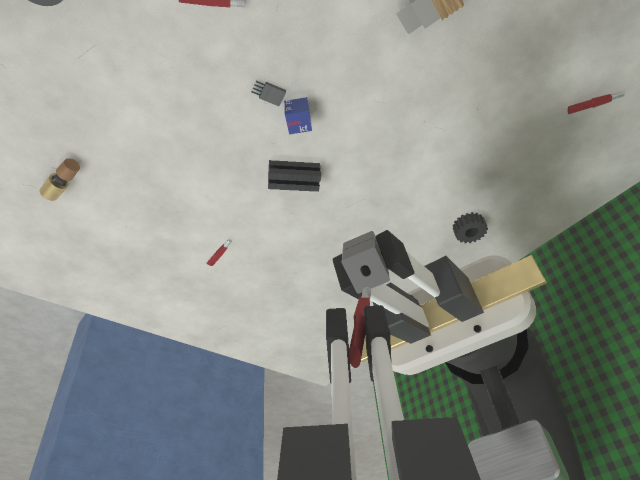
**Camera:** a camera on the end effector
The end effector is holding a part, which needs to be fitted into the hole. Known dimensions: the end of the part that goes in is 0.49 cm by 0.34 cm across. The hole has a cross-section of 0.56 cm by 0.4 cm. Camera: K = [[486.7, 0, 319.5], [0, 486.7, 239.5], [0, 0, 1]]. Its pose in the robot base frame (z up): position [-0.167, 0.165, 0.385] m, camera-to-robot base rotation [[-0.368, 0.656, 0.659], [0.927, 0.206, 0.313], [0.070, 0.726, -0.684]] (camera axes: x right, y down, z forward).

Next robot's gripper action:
Tilt the part's tail end 6° right, pivoting on its tip. Twist it 21° counterclockwise, as seen from its tail end. Move the part 2.5 mm towards the camera. Then push it straight in.

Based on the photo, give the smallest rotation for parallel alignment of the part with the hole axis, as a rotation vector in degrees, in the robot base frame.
[-5, -2, -3]

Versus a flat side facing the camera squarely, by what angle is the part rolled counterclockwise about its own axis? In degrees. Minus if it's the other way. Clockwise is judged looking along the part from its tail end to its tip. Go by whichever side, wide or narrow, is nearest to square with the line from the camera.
13

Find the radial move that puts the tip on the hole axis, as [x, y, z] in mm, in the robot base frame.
[-1.9, -1.0, -1.1]

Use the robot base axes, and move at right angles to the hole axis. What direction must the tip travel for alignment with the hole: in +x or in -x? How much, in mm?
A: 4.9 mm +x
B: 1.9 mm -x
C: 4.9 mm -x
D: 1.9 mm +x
B

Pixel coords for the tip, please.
(367, 291)

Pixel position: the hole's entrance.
(365, 270)

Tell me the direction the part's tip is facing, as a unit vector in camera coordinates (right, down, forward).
[0.17, -0.35, 0.92]

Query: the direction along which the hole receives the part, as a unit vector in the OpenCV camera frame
[0.07, -0.34, 0.94]

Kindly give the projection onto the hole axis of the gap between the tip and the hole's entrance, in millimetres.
16.5

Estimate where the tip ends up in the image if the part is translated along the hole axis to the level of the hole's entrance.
(366, 275)

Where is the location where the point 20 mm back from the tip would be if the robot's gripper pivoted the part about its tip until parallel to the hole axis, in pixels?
(368, 314)
